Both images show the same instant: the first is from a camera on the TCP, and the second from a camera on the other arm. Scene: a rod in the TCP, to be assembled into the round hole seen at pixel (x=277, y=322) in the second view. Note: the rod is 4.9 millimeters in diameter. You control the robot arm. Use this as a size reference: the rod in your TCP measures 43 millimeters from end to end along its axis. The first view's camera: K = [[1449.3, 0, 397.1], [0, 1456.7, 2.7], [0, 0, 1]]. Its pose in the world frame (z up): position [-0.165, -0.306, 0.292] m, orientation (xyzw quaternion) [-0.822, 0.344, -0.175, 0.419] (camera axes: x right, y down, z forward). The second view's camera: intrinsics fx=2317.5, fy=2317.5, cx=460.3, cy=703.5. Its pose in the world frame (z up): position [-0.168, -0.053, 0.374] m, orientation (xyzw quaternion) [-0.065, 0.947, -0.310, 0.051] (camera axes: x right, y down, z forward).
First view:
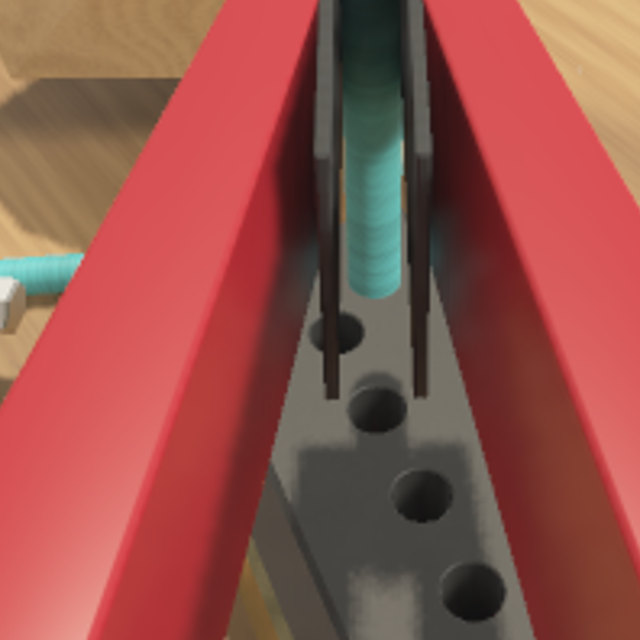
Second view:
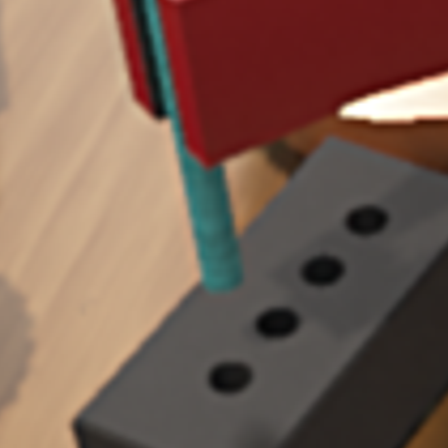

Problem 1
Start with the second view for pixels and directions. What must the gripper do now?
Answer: Shift the rod 5.3 mm right and 2.7 mm away from the camera. Then slide it straight in.
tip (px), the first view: (374, 278)
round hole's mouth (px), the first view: (376, 409)
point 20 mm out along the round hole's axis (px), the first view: (374, 253)
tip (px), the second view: (222, 278)
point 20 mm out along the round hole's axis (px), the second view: (255, 191)
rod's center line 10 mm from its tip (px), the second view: (210, 210)
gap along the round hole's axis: 10.8 mm
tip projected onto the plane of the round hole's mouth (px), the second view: (235, 346)
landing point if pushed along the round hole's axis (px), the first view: (375, 357)
